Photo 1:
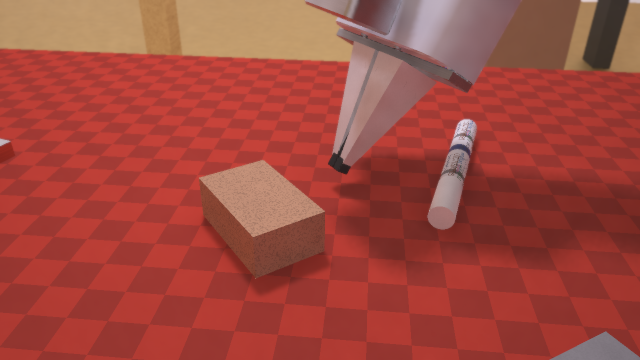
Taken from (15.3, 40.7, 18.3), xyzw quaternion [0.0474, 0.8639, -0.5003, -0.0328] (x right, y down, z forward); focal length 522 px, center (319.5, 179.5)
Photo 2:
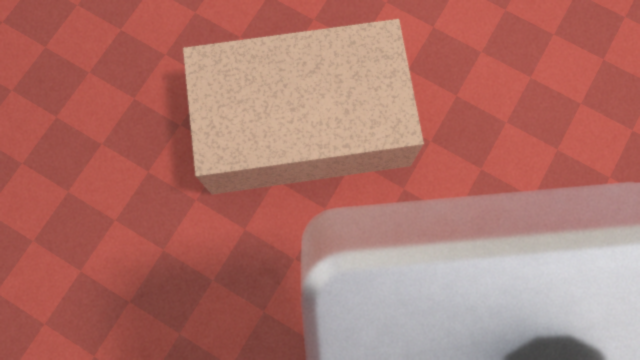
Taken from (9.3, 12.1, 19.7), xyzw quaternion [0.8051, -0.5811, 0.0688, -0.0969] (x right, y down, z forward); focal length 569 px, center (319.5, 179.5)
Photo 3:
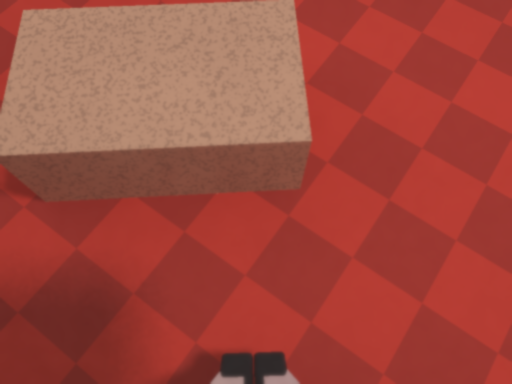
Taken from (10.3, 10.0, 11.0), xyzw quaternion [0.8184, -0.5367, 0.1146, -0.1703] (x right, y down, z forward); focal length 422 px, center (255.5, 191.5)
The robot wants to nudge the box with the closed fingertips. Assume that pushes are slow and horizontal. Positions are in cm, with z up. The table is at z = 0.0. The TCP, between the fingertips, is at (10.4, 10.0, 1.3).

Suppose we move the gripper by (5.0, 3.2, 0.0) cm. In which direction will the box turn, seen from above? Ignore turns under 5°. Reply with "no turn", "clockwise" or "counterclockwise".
counterclockwise
